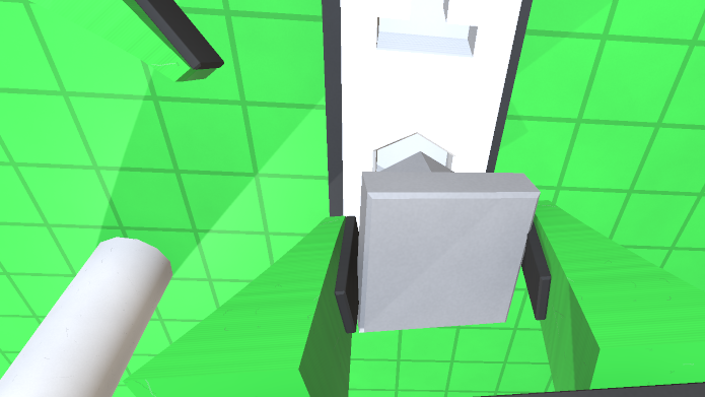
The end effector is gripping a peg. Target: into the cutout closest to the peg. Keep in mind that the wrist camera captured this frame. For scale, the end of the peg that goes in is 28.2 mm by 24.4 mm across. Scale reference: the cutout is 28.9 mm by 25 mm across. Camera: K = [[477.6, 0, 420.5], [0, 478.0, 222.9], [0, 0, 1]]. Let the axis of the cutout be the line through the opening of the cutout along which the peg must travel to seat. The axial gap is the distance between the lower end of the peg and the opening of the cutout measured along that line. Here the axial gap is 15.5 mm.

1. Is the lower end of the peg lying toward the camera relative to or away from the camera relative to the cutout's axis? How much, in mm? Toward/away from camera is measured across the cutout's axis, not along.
Toward, 3 mm
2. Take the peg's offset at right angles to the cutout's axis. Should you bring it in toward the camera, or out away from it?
Out away from it
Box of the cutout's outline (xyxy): [374, 137, 452, 206]
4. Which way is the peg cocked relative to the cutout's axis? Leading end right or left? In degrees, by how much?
Left, 11.0 degrees
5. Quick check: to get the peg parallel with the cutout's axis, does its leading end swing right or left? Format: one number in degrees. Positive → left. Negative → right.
-11.0
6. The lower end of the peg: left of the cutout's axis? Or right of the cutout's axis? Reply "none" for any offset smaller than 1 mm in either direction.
none
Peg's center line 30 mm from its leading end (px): (438, 249)
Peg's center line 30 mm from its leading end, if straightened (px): (416, 262)
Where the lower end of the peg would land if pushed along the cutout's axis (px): (414, 165)
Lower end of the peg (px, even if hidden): (414, 193)
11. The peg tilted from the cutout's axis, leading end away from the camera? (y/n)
Yes
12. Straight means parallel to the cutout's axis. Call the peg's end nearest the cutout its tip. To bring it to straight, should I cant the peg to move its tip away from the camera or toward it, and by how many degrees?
Tip toward the camera, 7.2°
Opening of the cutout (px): (413, 173)
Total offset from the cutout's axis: 3 mm
